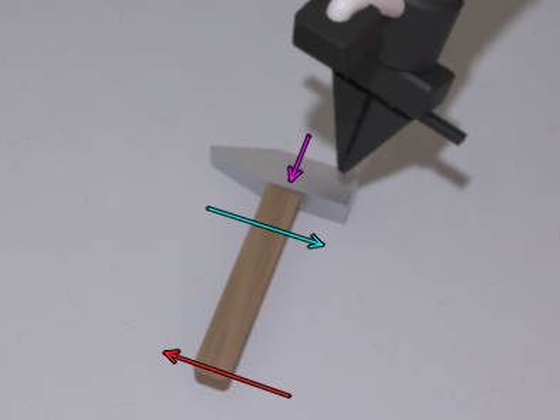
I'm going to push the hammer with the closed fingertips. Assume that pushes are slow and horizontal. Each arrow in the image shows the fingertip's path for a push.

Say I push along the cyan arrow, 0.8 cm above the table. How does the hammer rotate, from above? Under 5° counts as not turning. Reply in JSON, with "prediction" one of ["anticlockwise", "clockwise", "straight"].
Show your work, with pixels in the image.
The push goes from (208, 208) to (322, 244).
In the image, it goes mostly right.
The center of mass is at (290, 190).
The push's line passes below the center of mass.
Pushing right, below the center of mass, turns it counterclockwise.
Answer: {"prediction": "anticlockwise"}
